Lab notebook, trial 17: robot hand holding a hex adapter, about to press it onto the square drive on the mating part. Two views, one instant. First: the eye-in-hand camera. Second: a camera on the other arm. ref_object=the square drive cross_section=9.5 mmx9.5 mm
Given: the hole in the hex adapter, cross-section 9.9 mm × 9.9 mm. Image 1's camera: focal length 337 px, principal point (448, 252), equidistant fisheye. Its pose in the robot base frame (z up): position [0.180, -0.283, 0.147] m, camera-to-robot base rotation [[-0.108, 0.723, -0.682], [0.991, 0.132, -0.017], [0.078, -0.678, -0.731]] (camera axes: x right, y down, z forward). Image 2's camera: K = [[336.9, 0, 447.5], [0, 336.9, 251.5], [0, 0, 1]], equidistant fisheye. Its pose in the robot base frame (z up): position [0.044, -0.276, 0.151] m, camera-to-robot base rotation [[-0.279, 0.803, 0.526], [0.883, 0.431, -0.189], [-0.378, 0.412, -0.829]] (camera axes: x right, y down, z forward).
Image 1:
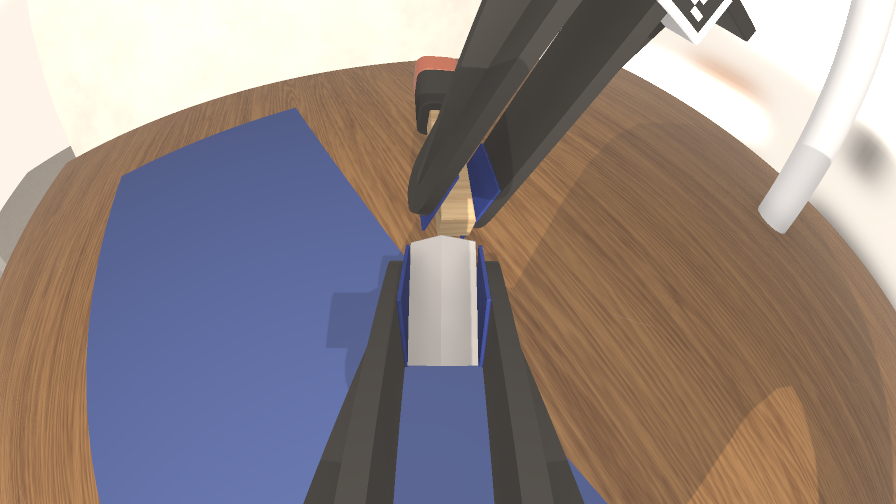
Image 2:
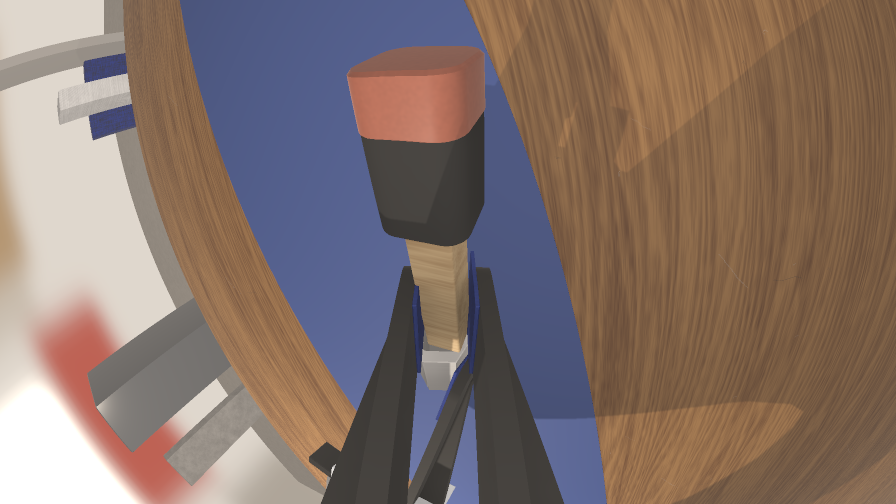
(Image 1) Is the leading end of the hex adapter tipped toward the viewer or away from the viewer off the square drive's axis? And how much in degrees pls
toward, 4°
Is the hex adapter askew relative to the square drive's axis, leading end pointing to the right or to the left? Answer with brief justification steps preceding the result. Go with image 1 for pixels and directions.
Leading end at (444, 247)
30 mm back along its center line: (443, 359)
If it were straight, that would be at (456, 358)
The difference has a component of 12.6 px to the left
At about 4.0 px/mm, that's 12.6 / 4.0 = 3.2 mm
Its rear end leans asin(3.2 / 30) = 6° that way, so its leading end points to the right
Answer: right
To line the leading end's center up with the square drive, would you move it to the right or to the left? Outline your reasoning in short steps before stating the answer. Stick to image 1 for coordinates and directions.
Leading end at (444, 247), square drive at (456, 228)
Gap along the axis ≈ 5.2 mm
Pushed straight on, it lands at (442, 230)
Its miss has a component of 13.9 px to the left
Scale that way ≈ 3.58 px/mm
Offset = 13.9 / 3.58 = 3.9 mm
Answer: right
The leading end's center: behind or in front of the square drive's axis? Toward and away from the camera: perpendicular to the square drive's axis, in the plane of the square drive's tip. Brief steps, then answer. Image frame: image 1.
Image 1: leading end at (444, 247), square drive at (456, 228)
Image 2: leading end at (440, 335), square drive at (449, 334)
Let g be the gap along the axis, d the offset away from image 1's camera, and s the offset to the right in image 1
s ≈ -3.9 mm
In image 1 it looks 4.9 mm out along the axis: 0.89 g + 0.46 d + 0.01 s = 4.9
In image 2 it looks 0.2 mm out along the axis: 0.52 g - 0.67 d + 0.53 s = 0.2
Solving: g = 5.2 mm, d = 0.7 mm
Answer: behind
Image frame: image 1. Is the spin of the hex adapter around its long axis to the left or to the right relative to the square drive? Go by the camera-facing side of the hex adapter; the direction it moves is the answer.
right
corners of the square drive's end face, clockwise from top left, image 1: (441, 219), (476, 219), (468, 235), (436, 236)
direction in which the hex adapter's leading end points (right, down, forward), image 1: [0.00, -0.94, 0.33]
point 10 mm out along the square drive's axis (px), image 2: (451, 350)
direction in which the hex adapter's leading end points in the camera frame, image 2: [-0.01, -0.62, -0.78]
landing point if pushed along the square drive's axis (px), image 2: (438, 326)
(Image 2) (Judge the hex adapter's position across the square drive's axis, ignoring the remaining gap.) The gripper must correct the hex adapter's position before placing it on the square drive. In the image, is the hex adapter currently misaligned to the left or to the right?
To the left
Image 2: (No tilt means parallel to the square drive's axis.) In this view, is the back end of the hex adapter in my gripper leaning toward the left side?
Yes
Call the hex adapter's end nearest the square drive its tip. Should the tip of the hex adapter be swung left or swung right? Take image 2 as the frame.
It should be swung left.
